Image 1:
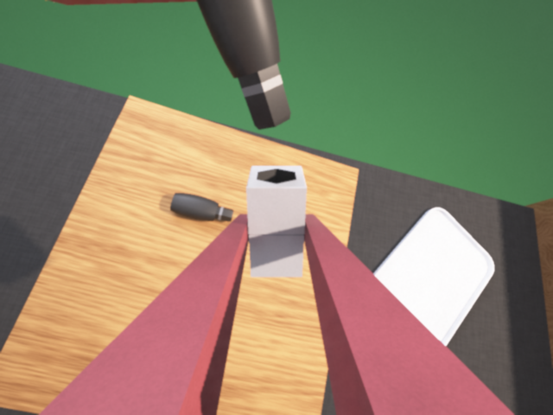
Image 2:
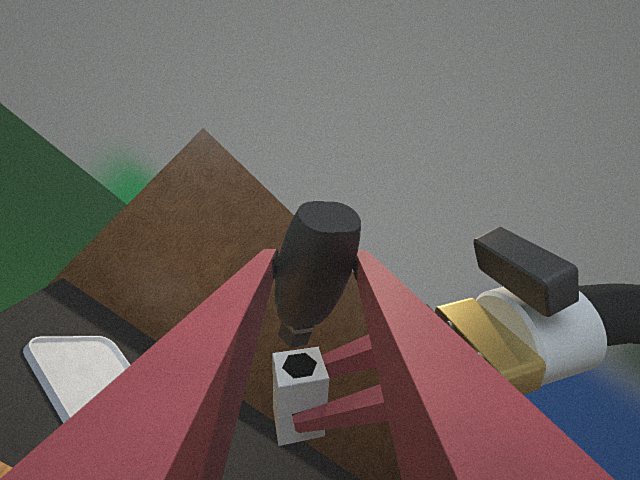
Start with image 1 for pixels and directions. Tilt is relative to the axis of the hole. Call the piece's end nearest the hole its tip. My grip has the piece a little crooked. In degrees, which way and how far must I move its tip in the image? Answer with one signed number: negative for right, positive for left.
17°

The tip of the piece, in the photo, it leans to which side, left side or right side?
right

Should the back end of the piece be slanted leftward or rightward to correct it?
It should be slanted rightward.

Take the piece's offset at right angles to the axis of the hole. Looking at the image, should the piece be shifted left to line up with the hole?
No

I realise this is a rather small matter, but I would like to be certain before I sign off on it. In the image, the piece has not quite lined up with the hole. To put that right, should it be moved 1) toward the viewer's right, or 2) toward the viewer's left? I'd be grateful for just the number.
1

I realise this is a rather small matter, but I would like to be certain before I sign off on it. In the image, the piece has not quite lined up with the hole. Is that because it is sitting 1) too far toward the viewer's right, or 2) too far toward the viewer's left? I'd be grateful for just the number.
2

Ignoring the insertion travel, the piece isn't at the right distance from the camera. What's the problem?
It's too far from the camera.

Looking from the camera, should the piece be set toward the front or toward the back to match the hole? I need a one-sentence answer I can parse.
It should be set toward the front.

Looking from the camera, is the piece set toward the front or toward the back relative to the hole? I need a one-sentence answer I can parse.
It is set toward the back.

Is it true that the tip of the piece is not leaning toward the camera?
Yes

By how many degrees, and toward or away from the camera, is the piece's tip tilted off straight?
6 degrees, away from the camera.

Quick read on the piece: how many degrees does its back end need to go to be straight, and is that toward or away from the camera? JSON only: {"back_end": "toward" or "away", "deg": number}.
{"back_end": "away", "deg": 6}
